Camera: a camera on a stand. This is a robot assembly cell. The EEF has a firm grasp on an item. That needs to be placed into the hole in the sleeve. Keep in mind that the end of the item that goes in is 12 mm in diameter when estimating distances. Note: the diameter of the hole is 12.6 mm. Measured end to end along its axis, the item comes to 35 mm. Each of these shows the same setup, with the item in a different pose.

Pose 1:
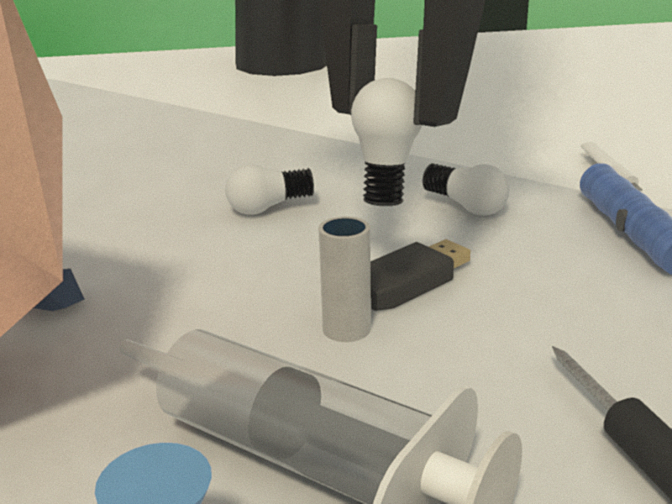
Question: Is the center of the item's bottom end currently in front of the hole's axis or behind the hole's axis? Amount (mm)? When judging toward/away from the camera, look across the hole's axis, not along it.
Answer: Behind, 1.3 mm

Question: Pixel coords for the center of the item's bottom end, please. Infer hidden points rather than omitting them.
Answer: (383,201)

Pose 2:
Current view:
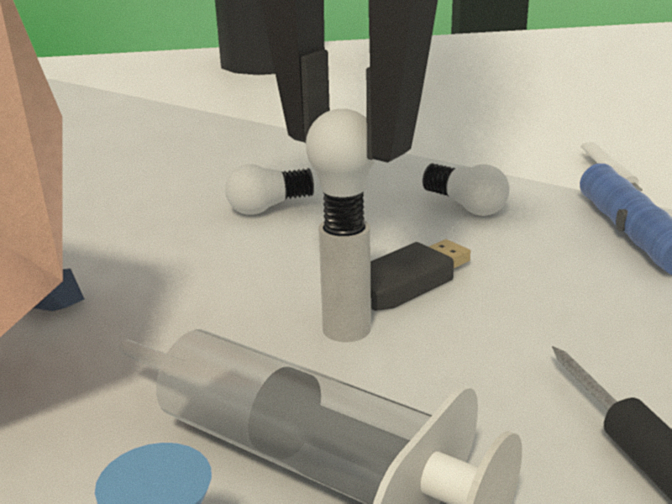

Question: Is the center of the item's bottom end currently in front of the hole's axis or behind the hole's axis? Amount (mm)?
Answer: 0.0 mm

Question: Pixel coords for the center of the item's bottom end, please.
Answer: (344,226)

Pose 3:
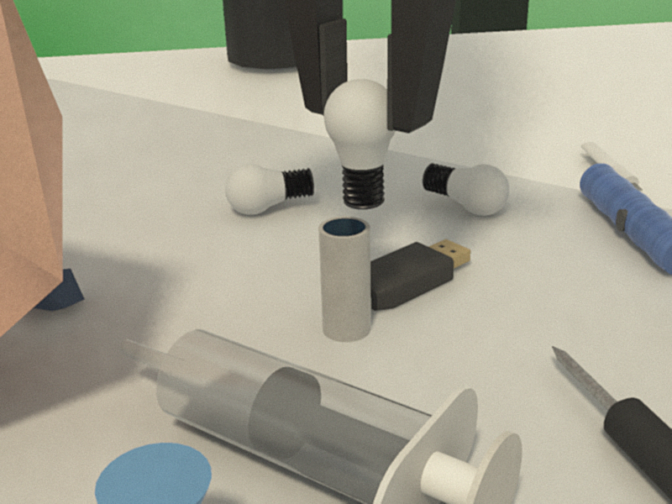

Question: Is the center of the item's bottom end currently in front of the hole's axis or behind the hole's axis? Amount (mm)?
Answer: In front, 2.6 mm

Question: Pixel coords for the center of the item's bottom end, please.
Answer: (363,202)

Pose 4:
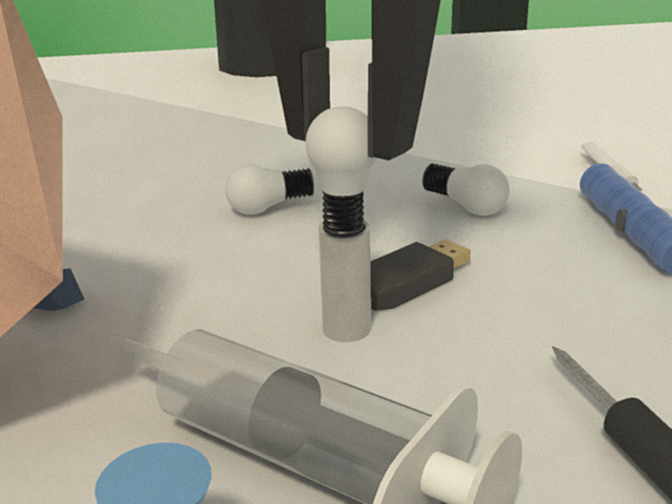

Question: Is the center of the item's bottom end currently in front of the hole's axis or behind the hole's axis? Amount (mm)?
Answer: In front, 4.0 mm

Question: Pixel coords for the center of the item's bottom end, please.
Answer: (343,227)

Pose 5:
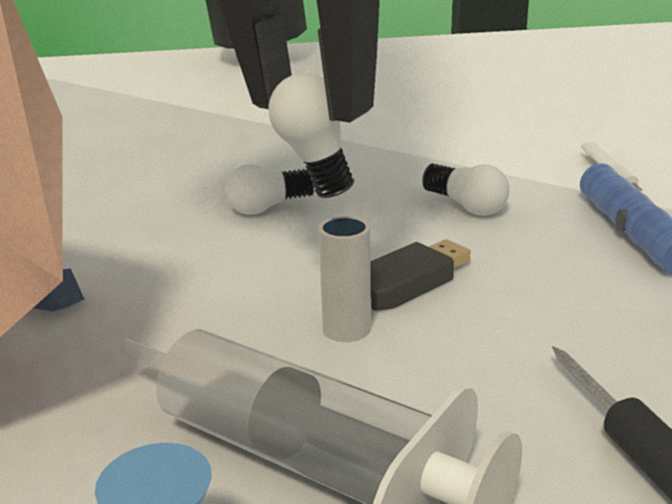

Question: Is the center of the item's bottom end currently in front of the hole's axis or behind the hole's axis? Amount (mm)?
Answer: Behind, 4.0 mm

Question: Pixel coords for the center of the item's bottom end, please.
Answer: (335,188)

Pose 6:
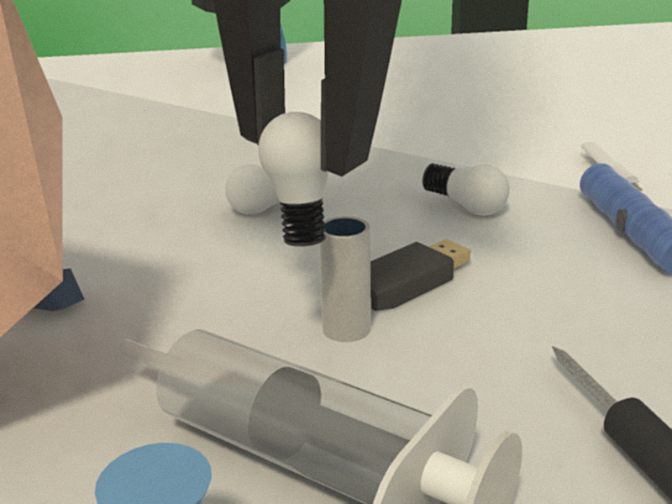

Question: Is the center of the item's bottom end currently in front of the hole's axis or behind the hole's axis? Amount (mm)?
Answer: In front, 15.2 mm

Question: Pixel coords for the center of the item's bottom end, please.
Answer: (304,240)

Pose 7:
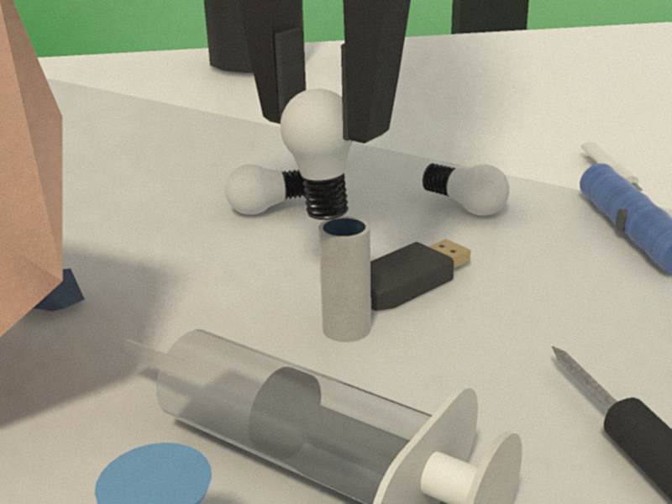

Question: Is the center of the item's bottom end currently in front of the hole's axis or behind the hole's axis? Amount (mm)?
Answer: In front, 6.0 mm

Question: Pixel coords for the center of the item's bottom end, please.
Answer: (327,212)

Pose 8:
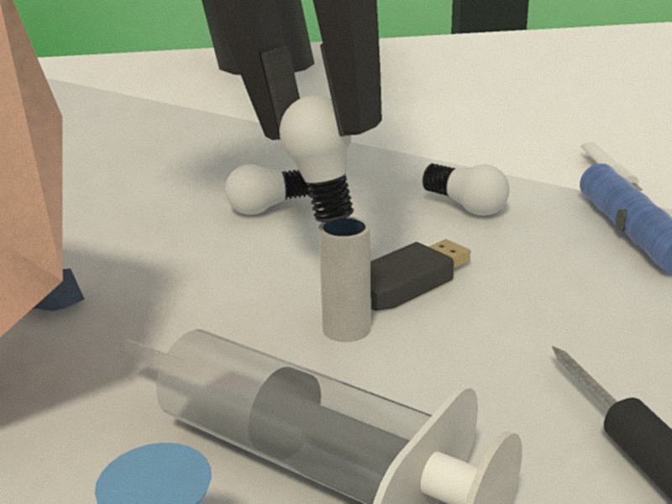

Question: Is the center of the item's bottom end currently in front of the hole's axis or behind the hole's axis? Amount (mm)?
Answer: In front, 0.2 mm

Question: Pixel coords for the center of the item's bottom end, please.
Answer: (334,215)
